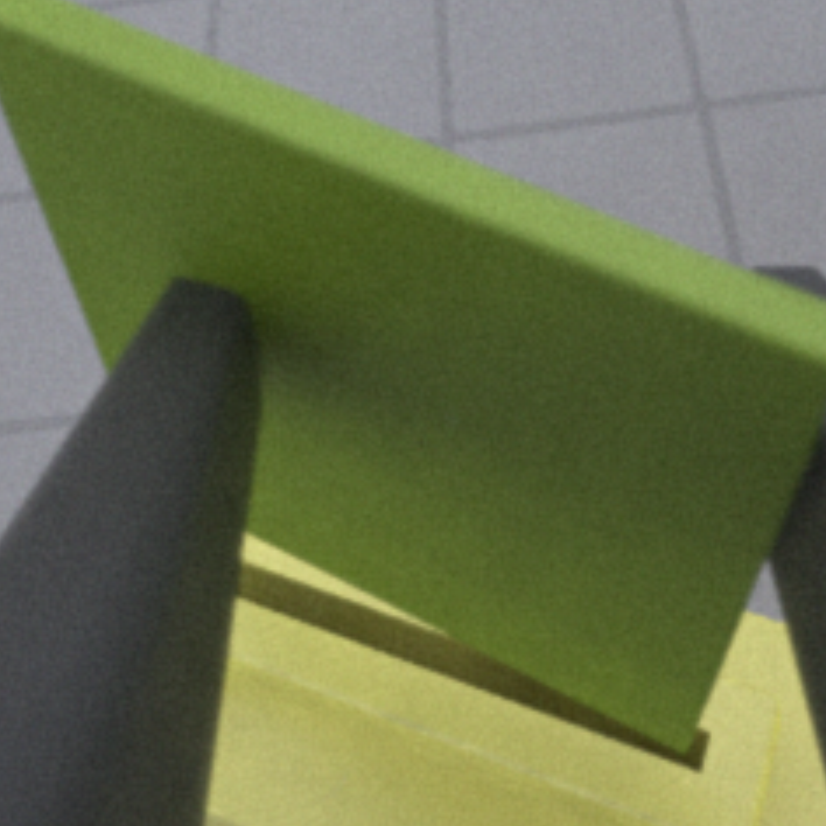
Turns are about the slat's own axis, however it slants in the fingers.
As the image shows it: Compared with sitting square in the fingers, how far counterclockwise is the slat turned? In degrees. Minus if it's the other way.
-26
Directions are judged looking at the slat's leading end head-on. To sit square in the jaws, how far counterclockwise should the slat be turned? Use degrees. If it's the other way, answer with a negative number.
-26
